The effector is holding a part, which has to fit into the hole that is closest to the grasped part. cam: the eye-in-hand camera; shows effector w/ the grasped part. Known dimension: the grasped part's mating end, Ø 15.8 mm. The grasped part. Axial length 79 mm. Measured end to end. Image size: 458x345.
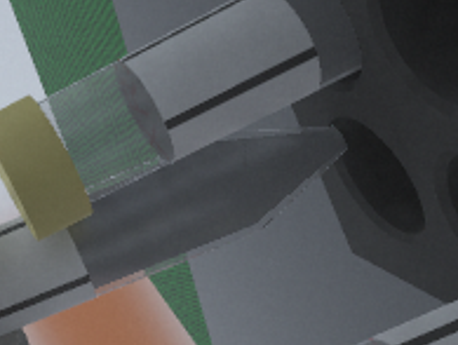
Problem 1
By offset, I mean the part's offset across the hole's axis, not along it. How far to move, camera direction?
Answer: 1.9 mm toward the camera.
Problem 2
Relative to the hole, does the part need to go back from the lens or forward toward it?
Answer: Forward toward the lens, 1.9 mm.
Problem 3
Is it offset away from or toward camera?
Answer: Away
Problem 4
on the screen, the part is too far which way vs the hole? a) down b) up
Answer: b
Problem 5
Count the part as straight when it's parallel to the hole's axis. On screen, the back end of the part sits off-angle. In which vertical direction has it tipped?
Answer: Up
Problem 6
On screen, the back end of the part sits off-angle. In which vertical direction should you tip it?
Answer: Down
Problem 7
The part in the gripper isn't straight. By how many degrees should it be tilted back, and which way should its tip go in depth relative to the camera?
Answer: 2°, tip away from the camera
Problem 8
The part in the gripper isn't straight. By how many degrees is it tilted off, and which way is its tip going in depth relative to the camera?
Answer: 2°, tip toward the camera
